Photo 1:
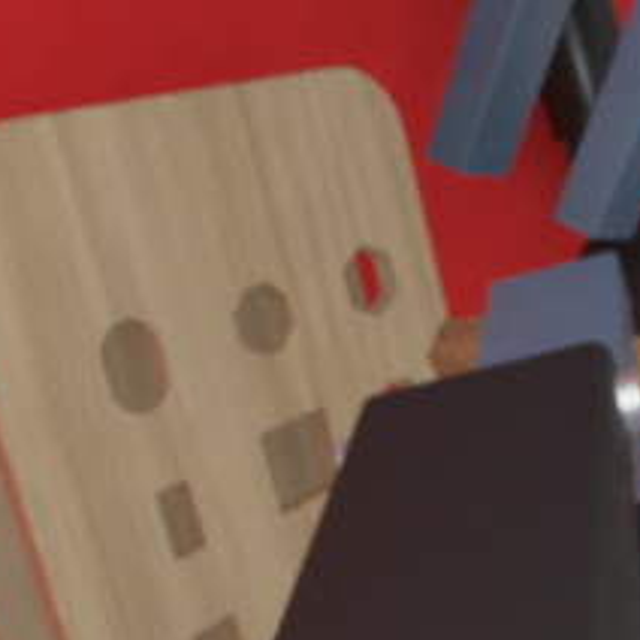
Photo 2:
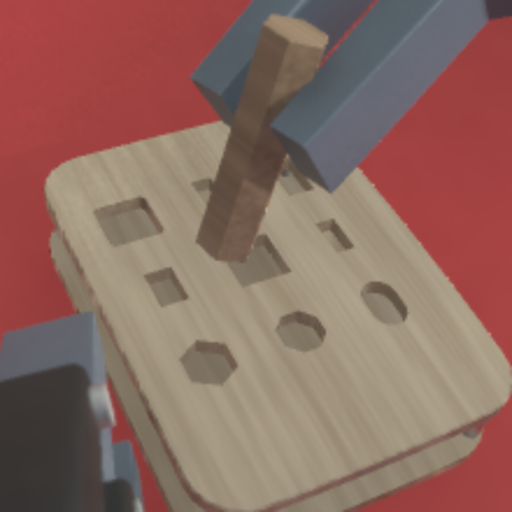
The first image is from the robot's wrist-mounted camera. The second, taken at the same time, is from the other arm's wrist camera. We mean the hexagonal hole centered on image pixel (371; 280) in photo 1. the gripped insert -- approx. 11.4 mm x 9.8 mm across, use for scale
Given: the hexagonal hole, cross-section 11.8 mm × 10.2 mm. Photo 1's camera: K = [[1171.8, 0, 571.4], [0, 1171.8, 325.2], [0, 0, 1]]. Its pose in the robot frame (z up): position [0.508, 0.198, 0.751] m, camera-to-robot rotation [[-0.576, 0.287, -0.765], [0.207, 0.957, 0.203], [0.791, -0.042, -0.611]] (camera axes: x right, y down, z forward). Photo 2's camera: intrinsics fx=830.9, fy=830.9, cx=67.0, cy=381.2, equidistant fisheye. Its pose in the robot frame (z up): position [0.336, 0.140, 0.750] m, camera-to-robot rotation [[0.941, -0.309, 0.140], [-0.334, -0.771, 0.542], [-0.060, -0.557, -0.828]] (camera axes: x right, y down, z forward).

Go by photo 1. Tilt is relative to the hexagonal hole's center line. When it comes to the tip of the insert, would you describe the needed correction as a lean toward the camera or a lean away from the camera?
Toward
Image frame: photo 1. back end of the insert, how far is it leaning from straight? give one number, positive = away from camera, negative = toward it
-12.4°
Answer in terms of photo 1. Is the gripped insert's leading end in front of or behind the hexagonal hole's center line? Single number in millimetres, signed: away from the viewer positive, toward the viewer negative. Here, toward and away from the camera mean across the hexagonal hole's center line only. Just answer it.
-4
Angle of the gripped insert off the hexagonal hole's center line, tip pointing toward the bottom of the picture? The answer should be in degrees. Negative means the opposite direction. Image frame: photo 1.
-5.8
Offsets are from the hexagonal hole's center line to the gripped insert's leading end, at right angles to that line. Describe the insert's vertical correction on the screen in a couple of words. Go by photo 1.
Move it up
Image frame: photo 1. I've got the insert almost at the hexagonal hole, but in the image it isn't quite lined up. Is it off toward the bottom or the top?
bottom
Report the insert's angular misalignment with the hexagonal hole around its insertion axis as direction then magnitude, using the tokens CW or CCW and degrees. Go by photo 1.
CCW 15.2
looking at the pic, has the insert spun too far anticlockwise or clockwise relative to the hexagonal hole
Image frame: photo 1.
anticlockwise
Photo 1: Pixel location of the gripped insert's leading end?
(459, 352)
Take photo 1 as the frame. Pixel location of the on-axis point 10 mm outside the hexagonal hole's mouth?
(417, 276)
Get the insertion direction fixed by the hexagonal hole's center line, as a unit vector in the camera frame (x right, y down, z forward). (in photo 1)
[-0.79, 0.04, 0.61]
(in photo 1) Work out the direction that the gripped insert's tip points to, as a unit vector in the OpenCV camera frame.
[-0.64, -0.07, 0.76]
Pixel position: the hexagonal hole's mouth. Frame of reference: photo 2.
(208, 362)
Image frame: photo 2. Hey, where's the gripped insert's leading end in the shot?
(224, 244)
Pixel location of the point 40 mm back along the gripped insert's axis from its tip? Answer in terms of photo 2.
(288, 54)
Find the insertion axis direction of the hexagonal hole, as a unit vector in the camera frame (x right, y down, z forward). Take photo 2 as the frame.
[0.06, 0.56, 0.83]
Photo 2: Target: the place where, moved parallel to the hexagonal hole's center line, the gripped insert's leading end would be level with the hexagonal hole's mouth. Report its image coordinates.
(215, 315)
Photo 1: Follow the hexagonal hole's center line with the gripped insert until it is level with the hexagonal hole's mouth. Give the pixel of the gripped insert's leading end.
(358, 356)
